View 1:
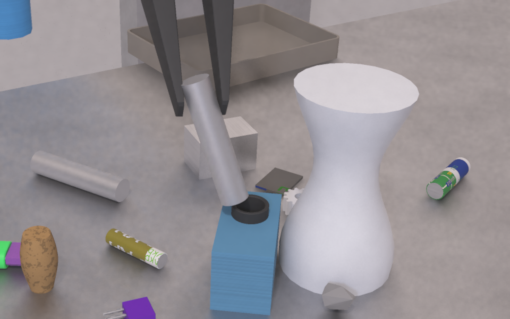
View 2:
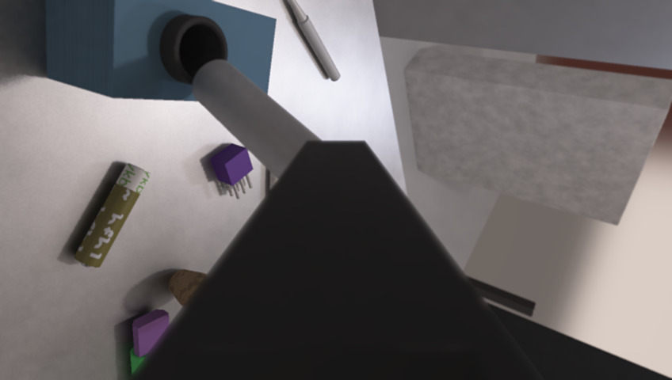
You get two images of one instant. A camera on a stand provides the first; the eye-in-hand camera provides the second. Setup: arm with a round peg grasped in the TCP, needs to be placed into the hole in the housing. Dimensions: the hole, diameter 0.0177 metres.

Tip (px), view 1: (234, 198)
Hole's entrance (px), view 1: (250, 203)
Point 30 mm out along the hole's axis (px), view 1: (252, 159)
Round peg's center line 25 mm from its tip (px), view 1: (222, 161)
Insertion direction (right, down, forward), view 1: [-0.05, 0.87, 0.48]
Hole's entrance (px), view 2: (202, 52)
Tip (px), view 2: (215, 83)
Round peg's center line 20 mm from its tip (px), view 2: (248, 113)
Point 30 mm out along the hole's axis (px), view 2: (269, 64)
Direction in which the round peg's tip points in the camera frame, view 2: [-0.66, -0.60, 0.45]
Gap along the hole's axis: 4.0 mm
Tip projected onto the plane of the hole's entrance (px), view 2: (207, 81)
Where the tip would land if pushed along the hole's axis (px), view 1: (234, 204)
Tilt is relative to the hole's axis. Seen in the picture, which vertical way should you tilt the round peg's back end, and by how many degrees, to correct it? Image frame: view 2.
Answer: Up, 20°
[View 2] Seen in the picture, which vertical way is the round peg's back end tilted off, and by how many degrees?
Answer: Down, 20°
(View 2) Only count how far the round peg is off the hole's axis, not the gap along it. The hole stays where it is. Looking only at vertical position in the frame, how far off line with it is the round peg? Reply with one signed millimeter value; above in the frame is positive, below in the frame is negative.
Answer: -9.1 mm
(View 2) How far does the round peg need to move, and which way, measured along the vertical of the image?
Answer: 9.1 mm toward the top
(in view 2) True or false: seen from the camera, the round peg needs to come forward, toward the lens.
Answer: True
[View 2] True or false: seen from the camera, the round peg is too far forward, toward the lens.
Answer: False
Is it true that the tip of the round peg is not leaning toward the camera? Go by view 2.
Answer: Yes
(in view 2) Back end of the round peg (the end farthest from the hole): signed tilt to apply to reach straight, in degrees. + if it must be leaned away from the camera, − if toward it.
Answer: 4°
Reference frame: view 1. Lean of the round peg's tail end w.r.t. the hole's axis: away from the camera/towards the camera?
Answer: Away
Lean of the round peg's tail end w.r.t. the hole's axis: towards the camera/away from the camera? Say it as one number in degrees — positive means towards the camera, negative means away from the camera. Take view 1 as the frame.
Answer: -7
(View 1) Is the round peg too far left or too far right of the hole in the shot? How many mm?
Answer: Left, 9.4 mm
